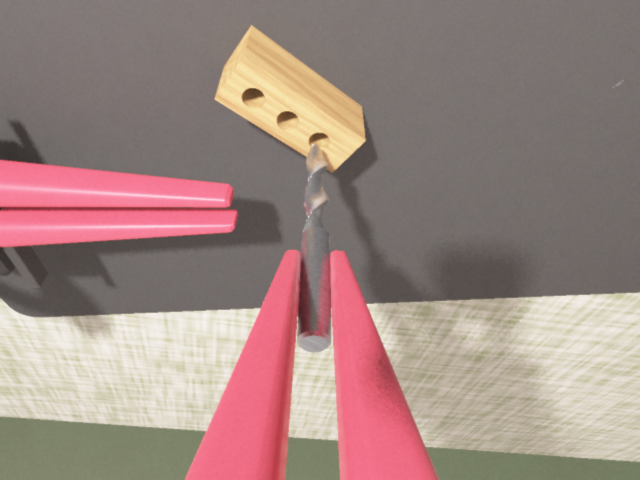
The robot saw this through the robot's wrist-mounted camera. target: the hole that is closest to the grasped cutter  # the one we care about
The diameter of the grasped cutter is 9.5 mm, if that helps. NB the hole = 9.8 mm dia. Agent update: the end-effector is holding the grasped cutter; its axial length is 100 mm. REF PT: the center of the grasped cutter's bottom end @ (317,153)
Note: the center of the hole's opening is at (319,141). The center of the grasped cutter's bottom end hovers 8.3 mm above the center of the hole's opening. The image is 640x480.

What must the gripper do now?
Tilt the grasped cutter's back end 6.6 degrees away from the camera, pivoting on its leading end. Shift the grasped cutter 0.8 mm right. Then slide it straight in.
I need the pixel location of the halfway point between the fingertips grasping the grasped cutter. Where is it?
(315,265)
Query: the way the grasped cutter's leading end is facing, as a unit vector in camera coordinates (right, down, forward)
[0.01, -0.66, 0.75]
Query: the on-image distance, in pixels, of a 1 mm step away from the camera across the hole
1.9
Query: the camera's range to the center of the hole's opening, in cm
21.0 cm
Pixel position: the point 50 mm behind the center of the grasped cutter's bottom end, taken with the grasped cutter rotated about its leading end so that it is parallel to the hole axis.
(316,237)
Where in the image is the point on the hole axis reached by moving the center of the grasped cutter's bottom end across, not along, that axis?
(319,152)
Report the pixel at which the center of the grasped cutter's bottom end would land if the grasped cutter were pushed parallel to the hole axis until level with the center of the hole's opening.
(317,141)
